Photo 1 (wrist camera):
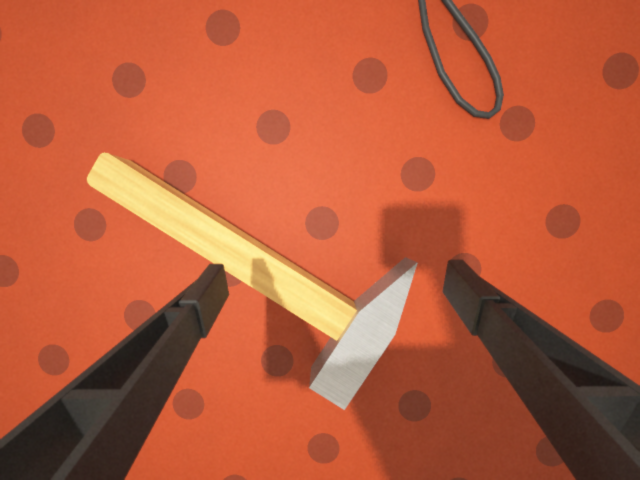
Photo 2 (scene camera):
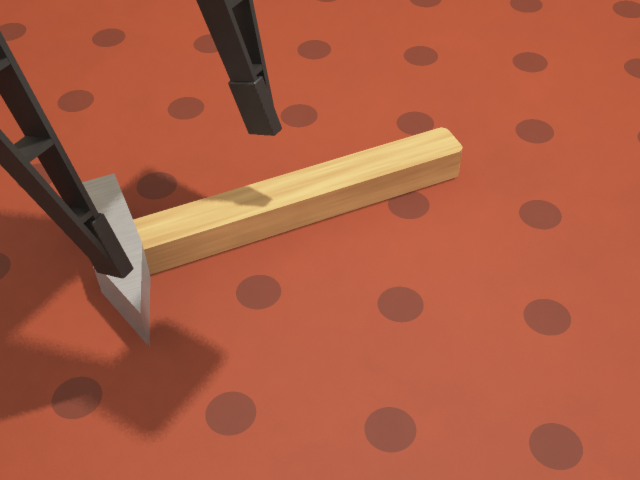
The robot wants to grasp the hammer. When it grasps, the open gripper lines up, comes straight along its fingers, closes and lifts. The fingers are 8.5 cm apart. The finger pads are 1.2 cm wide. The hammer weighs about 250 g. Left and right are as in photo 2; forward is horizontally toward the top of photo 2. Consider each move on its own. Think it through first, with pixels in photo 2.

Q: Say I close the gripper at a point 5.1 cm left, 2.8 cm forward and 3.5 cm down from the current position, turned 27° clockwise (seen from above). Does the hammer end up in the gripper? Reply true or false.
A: Open fingertips: (0, 247) and (186, 178)
Their height above the table: 1.3 cm
Way in: clear.
The fingers overlap it by 1.1 cm from their tips.
Width at the pads: 2.1 cm
Once gripped, the pads press on it head-on.
Weight: about 250 g
Center of mass: (135, 240)
The pads can hold that.
Answer: true

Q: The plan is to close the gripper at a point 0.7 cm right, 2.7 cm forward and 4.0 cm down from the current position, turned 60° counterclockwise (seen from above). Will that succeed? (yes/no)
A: Open fingertips: (194, 163) and (269, 285)
Their height above the table: 0.9 cm
Way in: clear.
The fingers overlap it by 1.0 cm from their tips.
Width at the pads: 1.9 cm
Once gripped, the pads press on it head-on.
Weight: about 250 g
Center of mass: (135, 240)
The pads can hold that.
Answer: yes

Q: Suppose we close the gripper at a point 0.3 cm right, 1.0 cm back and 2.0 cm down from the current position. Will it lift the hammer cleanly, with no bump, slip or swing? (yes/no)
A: Open fingertips: (134, 322) and (269, 187)
Their height above the table: 2.9 cm
Way in: clear.
Between the pads: nothing. They close 1.2 cm short of it.
Answer: no

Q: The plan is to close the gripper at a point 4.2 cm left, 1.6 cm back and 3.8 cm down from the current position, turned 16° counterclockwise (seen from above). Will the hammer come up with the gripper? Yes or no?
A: Open fingertips: (46, 378) and (145, 222)
Their height above the table: 1.1 cm
Way in: a finger hits the hammer at (122, 193).
Answer: No

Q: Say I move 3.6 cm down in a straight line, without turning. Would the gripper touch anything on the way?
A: Path of the gripper's tip: (196, 195) to (206, 258)
Height above the table: 4.9 cm to 1.3 cm
After 3.1 cm, a finger hits the hammer at (261, 182).
Answer: Yes
